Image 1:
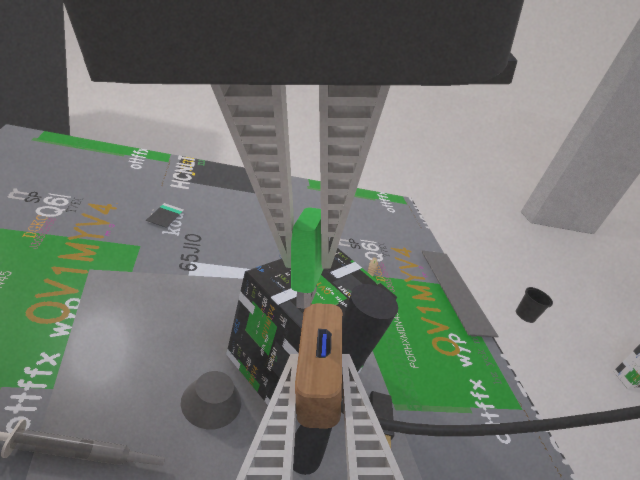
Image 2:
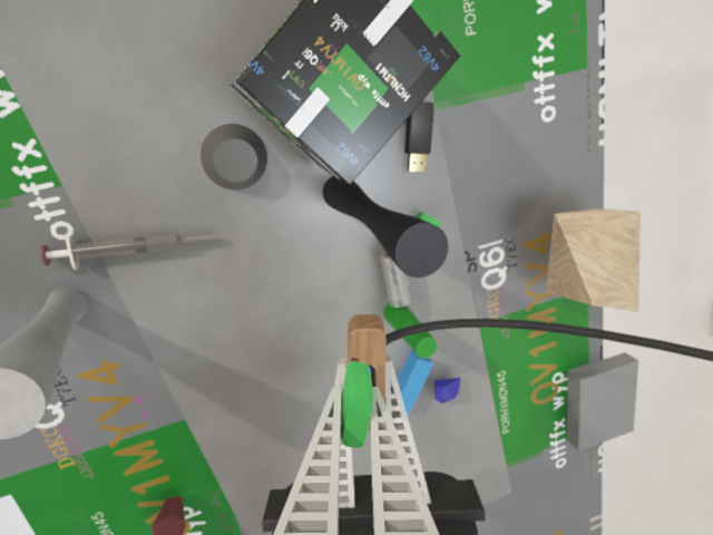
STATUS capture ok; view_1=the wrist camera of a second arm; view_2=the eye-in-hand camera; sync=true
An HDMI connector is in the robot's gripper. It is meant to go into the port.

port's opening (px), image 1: x=324, y=342
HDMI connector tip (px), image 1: x=307, y=297
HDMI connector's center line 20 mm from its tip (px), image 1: x=308, y=252
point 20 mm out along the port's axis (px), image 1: x=324, y=300
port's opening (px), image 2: x=369, y=381
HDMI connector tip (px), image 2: x=353, y=374
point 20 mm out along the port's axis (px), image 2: x=371, y=408
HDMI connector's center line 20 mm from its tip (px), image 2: x=355, y=402
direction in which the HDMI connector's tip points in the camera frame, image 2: [-0.04, -0.26, 0.96]
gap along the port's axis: 13 mm
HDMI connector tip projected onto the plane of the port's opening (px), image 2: x=353, y=358
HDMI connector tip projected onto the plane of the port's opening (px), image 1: x=308, y=323
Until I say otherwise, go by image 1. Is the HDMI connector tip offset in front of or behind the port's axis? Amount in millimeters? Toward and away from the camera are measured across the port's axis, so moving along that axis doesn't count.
11 mm behind
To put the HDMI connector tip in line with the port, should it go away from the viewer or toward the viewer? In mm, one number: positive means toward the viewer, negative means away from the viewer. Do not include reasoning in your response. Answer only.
11
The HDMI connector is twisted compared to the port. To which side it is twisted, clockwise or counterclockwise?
Clockwise
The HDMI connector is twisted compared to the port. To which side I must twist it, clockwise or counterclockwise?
Counterclockwise
